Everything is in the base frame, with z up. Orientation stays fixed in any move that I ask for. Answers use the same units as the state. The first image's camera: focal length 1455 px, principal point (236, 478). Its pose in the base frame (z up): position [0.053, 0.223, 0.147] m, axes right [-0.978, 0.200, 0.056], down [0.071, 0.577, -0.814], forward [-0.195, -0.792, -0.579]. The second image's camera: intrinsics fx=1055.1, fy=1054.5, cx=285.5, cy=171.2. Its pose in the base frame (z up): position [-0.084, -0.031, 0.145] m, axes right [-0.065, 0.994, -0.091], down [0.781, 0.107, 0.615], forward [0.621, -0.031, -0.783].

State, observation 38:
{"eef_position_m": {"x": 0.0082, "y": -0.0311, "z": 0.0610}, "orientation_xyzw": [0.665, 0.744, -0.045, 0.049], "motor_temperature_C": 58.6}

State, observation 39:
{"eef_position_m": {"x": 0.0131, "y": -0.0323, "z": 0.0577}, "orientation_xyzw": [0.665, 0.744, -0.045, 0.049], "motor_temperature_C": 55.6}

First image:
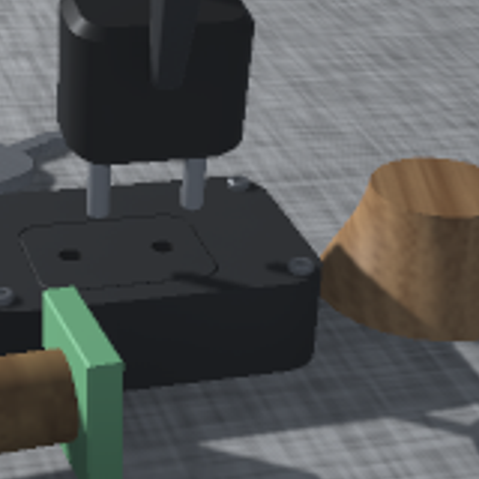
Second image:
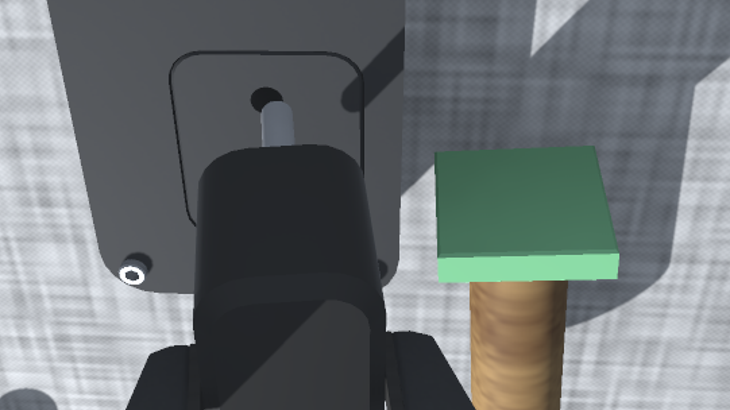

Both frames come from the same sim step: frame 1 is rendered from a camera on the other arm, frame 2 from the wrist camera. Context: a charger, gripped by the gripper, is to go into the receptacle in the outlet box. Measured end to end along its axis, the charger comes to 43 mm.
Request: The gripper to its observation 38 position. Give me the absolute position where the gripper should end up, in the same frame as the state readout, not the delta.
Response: {"x": 0.0082, "y": -0.0311, "z": 0.0610}
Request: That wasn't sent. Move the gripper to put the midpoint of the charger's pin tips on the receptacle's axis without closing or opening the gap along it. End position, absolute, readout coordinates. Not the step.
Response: {"x": 0.0182, "y": -0.0344, "z": 0.0577}
